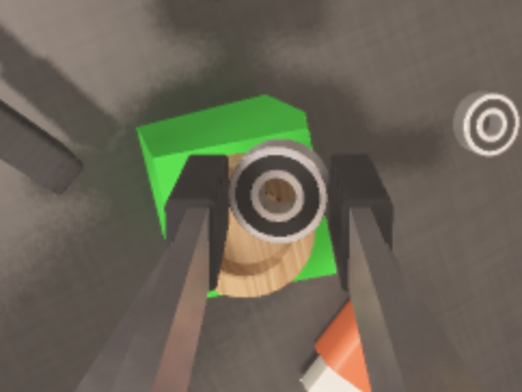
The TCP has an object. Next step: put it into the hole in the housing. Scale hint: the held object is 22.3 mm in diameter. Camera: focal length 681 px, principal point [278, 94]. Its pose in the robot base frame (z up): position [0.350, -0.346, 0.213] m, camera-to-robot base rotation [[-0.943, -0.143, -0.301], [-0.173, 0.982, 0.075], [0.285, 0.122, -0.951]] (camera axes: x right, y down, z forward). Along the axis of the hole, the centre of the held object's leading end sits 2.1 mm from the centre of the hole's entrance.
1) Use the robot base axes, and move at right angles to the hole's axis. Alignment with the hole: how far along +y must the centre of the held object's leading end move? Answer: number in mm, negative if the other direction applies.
13.8
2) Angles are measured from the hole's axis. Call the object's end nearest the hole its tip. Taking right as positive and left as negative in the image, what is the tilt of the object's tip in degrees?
8°
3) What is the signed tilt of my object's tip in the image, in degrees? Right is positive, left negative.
8°
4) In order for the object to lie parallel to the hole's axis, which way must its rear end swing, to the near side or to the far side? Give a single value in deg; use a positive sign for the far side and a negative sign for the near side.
-1
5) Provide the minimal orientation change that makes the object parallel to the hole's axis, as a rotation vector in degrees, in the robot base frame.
[2, -8, 0]
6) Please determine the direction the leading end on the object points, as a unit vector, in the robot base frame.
[-0.40, -0.14, -0.91]
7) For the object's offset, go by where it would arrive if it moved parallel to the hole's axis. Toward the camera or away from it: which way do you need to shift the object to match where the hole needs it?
Away
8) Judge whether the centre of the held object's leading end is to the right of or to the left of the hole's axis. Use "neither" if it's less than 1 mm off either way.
right
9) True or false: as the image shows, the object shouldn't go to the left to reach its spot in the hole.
False
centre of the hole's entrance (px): [244, 232]
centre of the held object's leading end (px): [281, 185]
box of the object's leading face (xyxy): [234, 138, 330, 230]
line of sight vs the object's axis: 20 degrees
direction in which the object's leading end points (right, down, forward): [0.14, -0.19, 0.97]
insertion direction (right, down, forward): [0.00, -0.19, 0.98]
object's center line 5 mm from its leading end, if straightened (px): [282, 192]
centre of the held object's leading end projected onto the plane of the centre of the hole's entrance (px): [281, 182]
